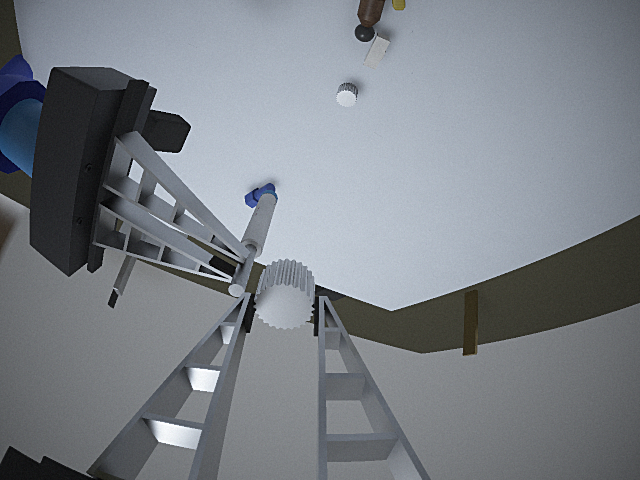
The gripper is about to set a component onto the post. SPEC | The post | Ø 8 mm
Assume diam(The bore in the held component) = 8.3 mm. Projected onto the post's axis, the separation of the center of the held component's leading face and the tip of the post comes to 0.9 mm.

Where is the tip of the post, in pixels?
x=236, y=290
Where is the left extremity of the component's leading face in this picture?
x=262, y=275
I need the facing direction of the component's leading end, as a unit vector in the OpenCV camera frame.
[0.01, -0.48, 0.88]
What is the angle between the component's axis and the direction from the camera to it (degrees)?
36.3°
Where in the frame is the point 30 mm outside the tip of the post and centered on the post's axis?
x=222, y=333
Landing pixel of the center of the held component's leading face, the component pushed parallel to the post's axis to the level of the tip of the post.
x=287, y=280
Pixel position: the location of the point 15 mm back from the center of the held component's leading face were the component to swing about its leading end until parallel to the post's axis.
x=285, y=302
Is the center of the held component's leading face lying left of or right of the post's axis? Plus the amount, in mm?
Right, 22.8 mm
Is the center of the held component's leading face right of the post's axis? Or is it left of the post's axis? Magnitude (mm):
Right, 22.8 mm
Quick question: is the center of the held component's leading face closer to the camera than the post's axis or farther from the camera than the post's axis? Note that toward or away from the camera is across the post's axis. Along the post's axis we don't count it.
Closer
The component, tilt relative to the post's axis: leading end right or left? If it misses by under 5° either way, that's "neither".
neither
